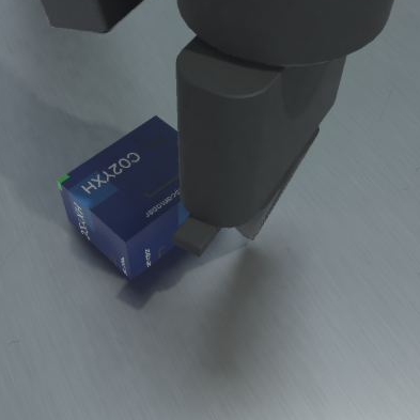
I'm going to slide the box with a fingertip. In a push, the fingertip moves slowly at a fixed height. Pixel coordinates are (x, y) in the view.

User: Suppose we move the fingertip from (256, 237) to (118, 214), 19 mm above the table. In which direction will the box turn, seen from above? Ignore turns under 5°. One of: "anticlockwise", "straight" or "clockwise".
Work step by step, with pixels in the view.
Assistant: In the view, it goes mostly left.
The center of mass is at (144, 195). Projected to the push's height, it's at (143, 190).
The push's line passes below the center of mass.
Pushing left, below the center of mass, turns it clockwise.
Answer: clockwise
